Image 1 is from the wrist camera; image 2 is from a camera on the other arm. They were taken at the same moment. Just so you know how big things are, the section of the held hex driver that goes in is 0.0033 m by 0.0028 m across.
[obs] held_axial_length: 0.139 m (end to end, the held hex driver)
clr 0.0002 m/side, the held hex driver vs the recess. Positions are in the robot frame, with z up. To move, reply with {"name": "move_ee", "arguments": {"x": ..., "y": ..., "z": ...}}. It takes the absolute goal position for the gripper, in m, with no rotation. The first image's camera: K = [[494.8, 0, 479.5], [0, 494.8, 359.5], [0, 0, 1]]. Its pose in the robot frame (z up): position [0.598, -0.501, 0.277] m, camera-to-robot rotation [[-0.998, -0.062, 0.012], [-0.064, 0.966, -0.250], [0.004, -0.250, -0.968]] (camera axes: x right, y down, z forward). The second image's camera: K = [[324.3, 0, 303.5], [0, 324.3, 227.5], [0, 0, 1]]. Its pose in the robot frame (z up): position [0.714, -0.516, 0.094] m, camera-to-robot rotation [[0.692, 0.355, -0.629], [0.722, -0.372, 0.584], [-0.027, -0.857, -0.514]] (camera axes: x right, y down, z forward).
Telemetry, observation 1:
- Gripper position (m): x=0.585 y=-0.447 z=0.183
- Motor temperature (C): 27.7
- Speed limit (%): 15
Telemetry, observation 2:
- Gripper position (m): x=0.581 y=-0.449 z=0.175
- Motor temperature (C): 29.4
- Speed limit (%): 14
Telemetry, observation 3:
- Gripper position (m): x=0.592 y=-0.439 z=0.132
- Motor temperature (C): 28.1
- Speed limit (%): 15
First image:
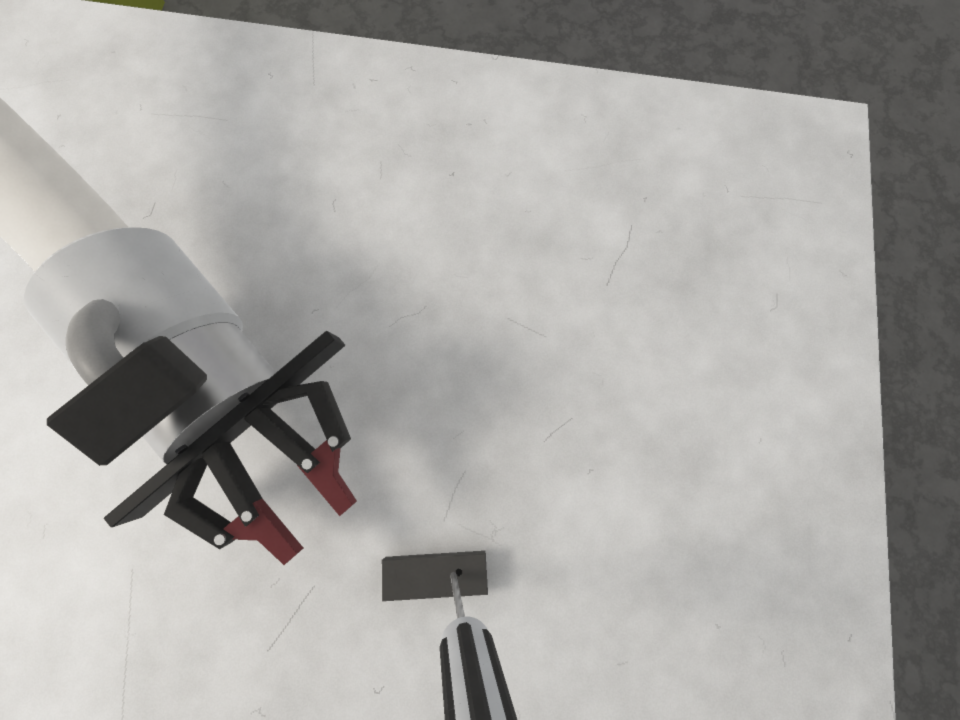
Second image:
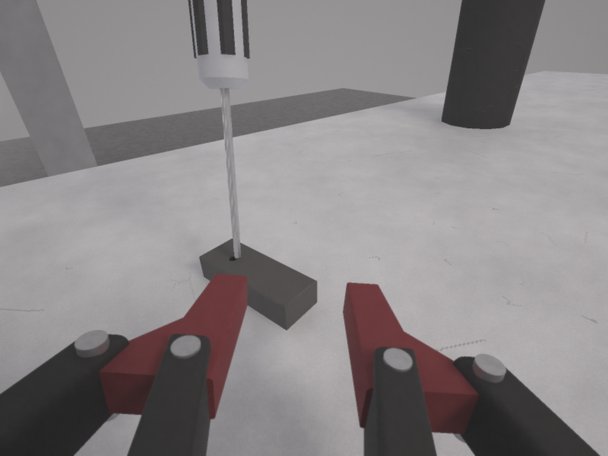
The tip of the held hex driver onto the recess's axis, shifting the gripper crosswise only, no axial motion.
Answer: {"name": "move_ee", "arguments": {"x": 0.589, "y": -0.440, "z": 0.132}}

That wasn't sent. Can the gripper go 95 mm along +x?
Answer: {"name": "move_ee", "arguments": {"x": 0.687, "y": -0.439, "z": 0.132}}
